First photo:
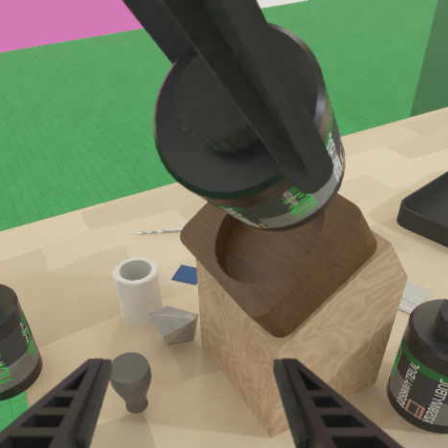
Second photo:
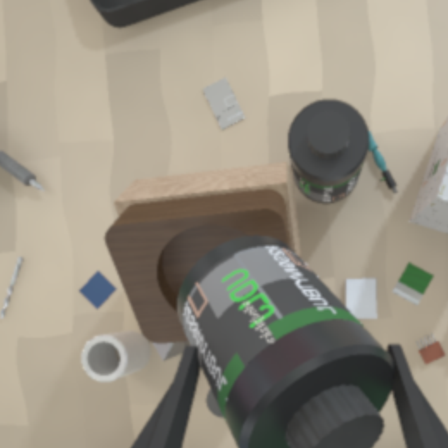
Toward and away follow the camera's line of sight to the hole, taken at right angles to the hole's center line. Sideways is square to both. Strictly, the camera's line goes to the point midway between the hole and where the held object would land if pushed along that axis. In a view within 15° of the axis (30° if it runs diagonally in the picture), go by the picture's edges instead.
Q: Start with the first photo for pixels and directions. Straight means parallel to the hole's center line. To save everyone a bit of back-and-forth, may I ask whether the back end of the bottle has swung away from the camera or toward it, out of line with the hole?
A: Toward

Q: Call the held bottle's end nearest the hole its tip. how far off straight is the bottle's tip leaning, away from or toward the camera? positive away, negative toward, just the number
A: +27°

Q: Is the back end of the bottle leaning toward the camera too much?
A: Yes

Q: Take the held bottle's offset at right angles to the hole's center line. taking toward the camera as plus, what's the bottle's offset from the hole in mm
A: +17.4 mm

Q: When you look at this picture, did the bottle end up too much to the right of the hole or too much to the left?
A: right

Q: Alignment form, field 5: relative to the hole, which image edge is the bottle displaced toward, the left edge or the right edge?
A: Right edge

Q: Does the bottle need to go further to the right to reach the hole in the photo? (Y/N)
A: N
